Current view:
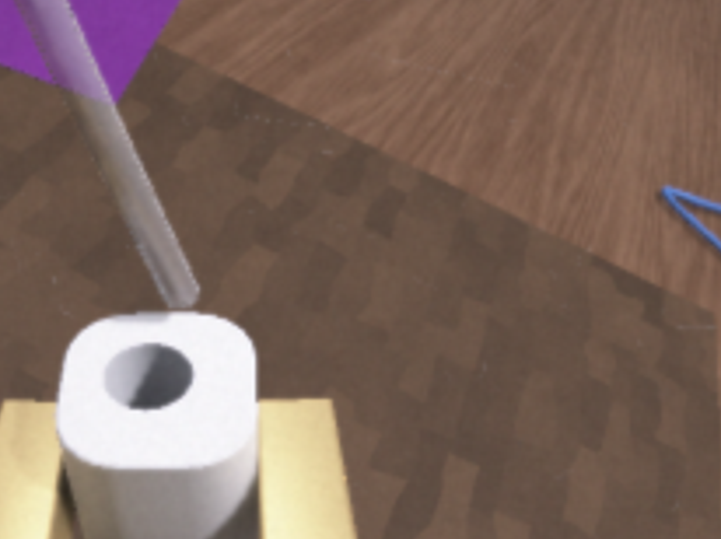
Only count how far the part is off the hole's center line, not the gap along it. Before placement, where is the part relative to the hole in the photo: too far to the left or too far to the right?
It's too far to the right.
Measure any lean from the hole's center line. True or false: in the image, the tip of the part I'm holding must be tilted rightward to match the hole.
False
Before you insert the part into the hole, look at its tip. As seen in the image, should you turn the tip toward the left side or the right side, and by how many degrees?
The left side, 15 degrees
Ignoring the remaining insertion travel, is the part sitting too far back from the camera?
Yes.
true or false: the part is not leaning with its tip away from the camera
false
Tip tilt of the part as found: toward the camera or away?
As found, the tip is tilted 7° away from the camera.
